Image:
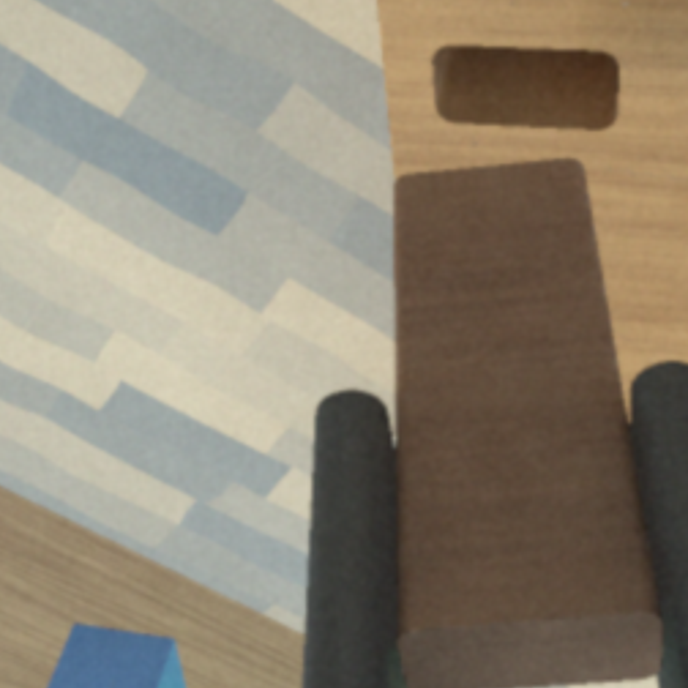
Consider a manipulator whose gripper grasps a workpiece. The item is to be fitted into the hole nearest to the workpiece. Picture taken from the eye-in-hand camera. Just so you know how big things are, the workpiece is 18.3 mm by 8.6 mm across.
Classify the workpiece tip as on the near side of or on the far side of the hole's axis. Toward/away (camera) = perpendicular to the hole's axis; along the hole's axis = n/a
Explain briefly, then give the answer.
Tip at (490, 201), hole at (525, 88)
Gap along the axis ≈ 18.1 mm
Pushed straight in, it lands at (514, 93)
Its miss has a component of 7.6 px to the far side
Scale that way ≈ 8.0 px/mm
Offset = 7.6 / 8.0 = 1.0 mm
=> Far side
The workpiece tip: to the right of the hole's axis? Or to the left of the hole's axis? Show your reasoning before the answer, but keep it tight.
Tip at (490, 201), hole at (525, 88)
Gap along the axis ≈ 18.1 mm
Pushed straight in, it lands at (514, 93)
Its miss has a component of 9.7 px left
Scale that way ≈ 9.5 px/mm
Offset = 9.7 / 9.5 = 1.0 mm
=> Left
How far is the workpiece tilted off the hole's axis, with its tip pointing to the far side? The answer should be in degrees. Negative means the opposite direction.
2
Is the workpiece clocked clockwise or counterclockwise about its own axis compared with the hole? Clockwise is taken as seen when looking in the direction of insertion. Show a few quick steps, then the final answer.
Across its tip, its midline runs from (396, 210) to (585, 191)
Matched to the hole, that would run from (395, 207) to (585, 195)
So it's rolled about 2° counterclockwise
=> Counterclockwise
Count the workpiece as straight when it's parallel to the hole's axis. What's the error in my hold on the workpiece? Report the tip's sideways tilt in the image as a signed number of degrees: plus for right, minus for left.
-11°
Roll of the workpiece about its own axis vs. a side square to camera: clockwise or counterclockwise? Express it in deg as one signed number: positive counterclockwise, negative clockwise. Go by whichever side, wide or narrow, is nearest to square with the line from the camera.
0
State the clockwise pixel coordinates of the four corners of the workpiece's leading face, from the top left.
(390, 174), (584, 155), (586, 226), (401, 244)
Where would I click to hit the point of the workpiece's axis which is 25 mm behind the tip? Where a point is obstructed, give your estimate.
(507, 386)
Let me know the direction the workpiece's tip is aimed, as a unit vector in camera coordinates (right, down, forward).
[-0.02, -0.71, 0.70]
